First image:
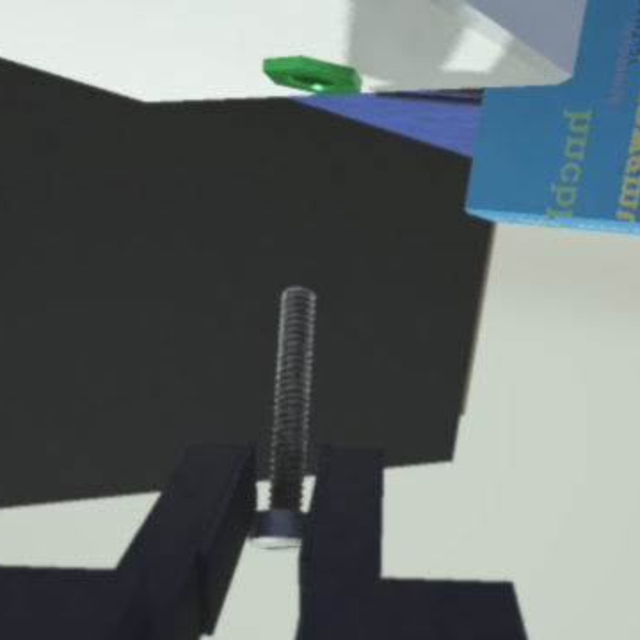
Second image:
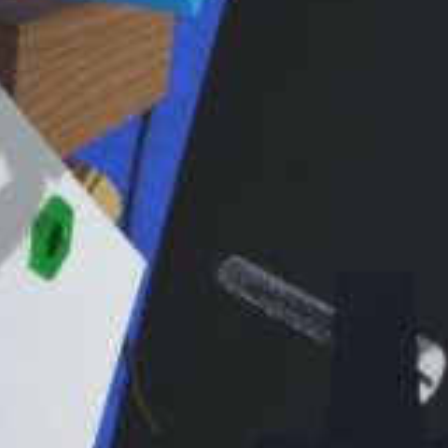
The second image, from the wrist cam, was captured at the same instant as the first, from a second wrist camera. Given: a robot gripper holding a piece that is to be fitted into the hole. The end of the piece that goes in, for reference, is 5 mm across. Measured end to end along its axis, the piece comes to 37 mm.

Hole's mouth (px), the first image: (312, 82)
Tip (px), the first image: (298, 294)
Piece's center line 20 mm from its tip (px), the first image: (290, 423)
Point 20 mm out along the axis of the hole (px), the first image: (295, 229)
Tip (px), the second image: (229, 270)
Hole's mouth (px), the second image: (56, 239)
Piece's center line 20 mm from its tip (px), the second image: (327, 325)
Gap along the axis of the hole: 29.1 mm
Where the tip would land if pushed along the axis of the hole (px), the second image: (58, 228)
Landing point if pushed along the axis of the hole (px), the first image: (324, 86)
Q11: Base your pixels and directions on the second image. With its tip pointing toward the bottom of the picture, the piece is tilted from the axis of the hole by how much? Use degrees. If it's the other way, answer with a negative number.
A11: -14
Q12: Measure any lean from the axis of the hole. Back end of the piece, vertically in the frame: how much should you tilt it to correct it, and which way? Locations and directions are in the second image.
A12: 14°, up
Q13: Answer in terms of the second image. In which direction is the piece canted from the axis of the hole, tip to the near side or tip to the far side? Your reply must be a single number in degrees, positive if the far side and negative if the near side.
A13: 26
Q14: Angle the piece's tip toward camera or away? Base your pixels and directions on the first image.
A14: toward
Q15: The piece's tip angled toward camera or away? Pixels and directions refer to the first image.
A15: away
